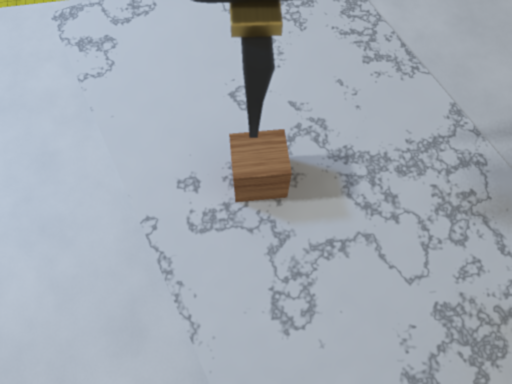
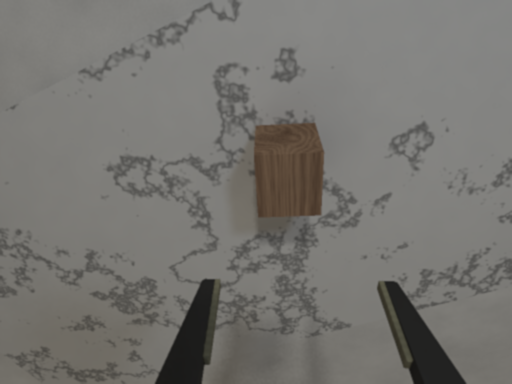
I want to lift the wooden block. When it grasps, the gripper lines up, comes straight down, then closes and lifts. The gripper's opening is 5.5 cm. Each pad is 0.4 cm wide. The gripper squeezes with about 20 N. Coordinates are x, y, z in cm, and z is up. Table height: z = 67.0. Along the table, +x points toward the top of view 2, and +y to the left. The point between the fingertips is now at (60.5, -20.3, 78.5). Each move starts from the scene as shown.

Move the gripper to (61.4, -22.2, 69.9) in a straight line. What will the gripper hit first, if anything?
The wooden block

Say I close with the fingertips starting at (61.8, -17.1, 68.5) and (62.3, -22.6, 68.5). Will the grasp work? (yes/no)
no

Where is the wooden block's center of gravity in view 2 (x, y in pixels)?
(287, 168)
